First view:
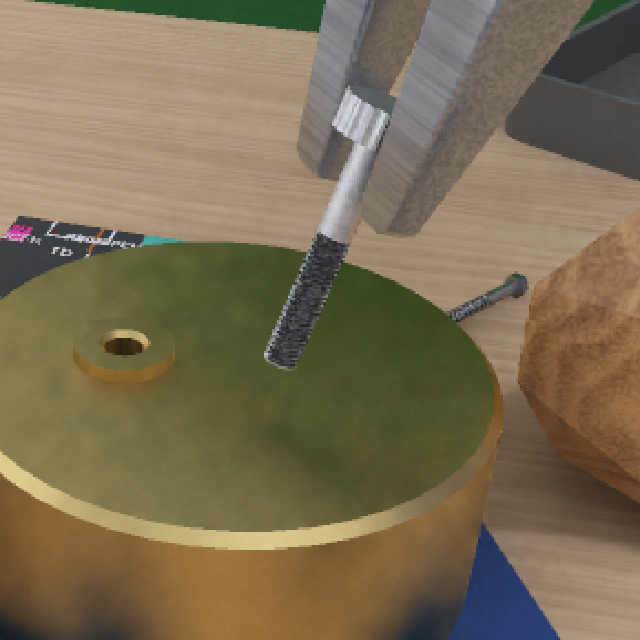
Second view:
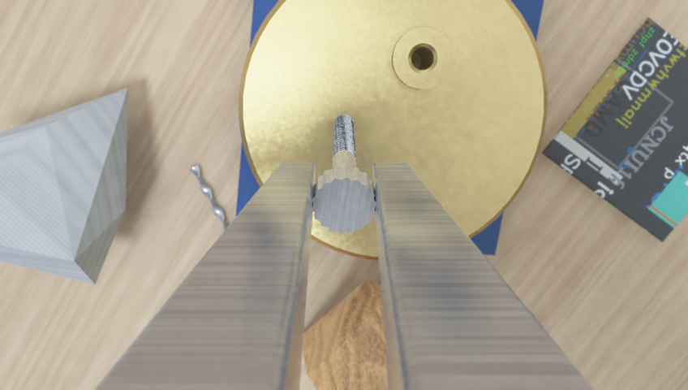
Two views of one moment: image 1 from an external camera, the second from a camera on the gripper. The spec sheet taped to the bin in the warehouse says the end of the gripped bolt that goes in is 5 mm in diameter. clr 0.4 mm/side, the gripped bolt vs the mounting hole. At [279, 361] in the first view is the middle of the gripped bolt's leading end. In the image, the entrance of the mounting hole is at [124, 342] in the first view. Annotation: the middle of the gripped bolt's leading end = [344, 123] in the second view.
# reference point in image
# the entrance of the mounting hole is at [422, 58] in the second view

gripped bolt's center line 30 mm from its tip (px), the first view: [367, 160]
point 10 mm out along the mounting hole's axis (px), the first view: [125, 282]
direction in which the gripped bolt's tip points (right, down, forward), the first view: [-0.35, 0.83, 0.44]
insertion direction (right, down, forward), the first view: [-0.04, 0.81, 0.58]
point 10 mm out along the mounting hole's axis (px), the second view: [429, 56]
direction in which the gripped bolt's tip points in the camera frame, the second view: [0.00, -0.52, 0.85]
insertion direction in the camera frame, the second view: [0.00, -0.21, 0.98]
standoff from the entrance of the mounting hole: 5.6 mm
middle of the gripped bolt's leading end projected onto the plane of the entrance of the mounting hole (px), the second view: [344, 121]
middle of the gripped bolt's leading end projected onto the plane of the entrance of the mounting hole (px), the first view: [276, 395]
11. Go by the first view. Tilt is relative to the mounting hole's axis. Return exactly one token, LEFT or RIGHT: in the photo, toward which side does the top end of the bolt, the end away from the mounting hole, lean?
RIGHT
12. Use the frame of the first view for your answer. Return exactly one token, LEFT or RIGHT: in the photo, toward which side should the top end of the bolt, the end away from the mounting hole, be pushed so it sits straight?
LEFT
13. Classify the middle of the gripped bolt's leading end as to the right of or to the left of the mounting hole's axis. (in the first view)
right
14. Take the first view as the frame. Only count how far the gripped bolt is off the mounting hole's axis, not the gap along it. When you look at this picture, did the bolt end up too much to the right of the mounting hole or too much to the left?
right
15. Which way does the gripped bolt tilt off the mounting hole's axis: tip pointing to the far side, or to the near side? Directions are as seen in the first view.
near side
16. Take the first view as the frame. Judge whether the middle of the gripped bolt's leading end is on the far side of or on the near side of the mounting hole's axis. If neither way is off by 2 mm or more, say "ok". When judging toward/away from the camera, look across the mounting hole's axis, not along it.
near side
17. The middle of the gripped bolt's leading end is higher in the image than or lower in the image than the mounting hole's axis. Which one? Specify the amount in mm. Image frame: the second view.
lower, 15.6 mm
